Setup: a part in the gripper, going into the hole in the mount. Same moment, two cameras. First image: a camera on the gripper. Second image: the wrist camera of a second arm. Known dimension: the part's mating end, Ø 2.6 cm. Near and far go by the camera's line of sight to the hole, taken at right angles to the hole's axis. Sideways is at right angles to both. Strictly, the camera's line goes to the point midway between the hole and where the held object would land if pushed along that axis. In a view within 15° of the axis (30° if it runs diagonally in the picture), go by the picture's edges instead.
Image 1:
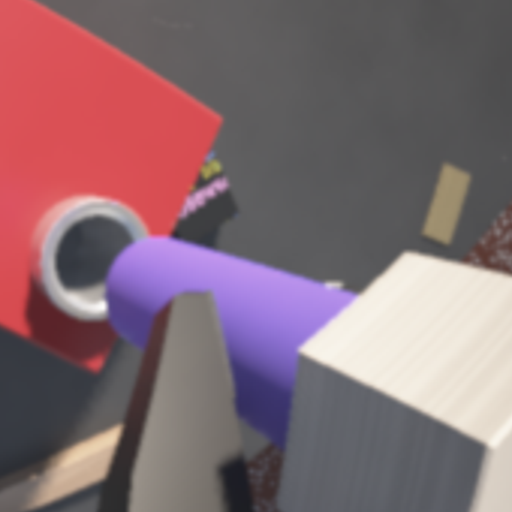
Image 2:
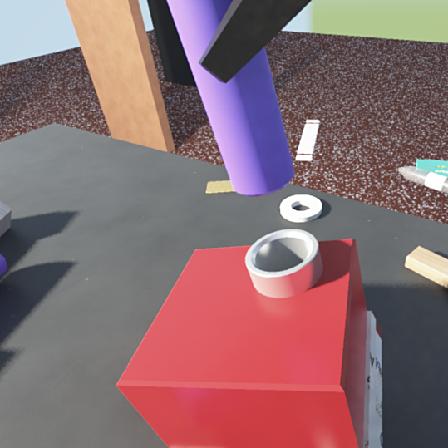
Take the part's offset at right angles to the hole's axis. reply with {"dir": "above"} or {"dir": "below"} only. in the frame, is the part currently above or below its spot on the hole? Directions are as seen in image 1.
{"dir": "below"}
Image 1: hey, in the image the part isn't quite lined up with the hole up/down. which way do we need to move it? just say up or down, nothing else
up
